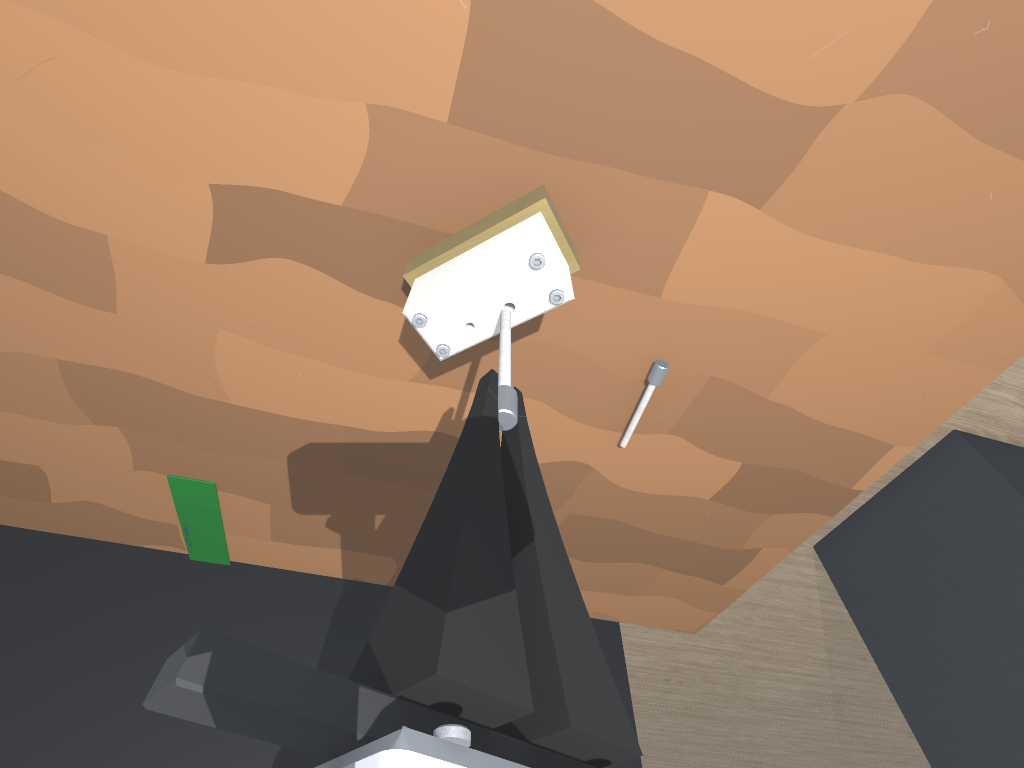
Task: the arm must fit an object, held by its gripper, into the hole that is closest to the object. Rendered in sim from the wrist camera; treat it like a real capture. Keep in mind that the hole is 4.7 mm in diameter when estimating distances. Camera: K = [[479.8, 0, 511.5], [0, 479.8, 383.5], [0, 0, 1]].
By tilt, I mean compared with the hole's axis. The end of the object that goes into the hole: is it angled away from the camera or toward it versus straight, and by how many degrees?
Away from the camera, 2°
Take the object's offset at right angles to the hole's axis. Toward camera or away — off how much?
1.3 mm away from the camera.
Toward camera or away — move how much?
1.3 mm toward the camera.
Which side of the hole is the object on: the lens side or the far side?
the far side
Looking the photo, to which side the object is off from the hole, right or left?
Left
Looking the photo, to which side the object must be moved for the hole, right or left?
Right
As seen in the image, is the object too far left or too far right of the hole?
Too far left
